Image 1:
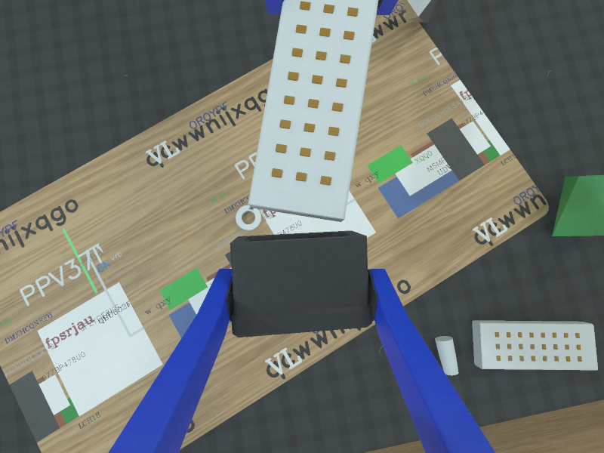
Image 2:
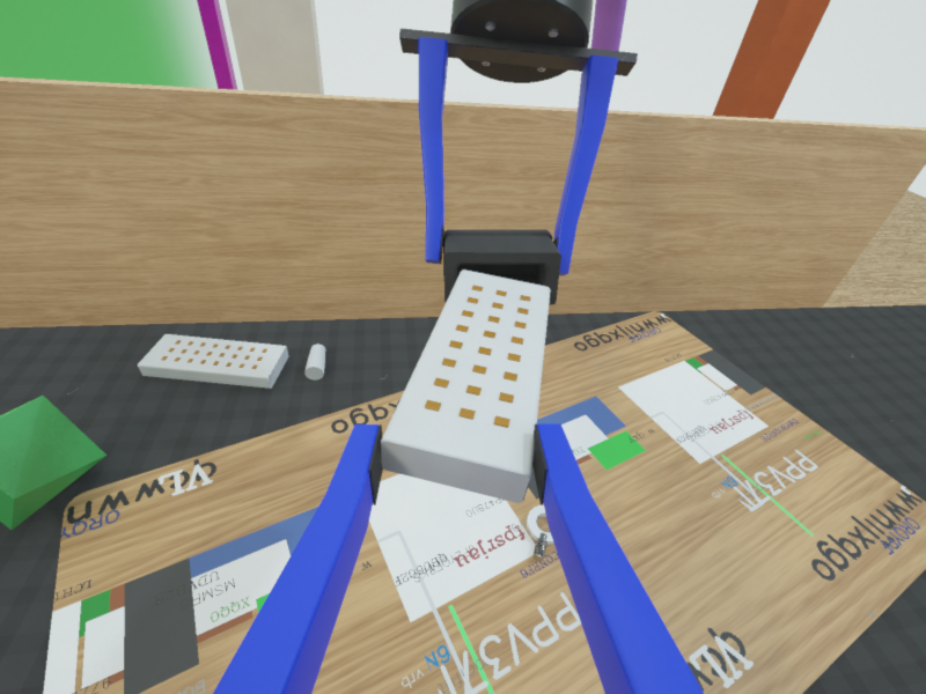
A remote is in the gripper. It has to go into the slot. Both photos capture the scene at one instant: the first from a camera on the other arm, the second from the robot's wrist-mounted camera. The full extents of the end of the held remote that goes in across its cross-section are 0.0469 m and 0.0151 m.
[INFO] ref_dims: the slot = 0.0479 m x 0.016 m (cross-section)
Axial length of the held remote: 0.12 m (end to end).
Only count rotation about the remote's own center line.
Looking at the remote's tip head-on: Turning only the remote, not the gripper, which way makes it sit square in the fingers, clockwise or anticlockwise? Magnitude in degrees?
clockwise, 7 degrees
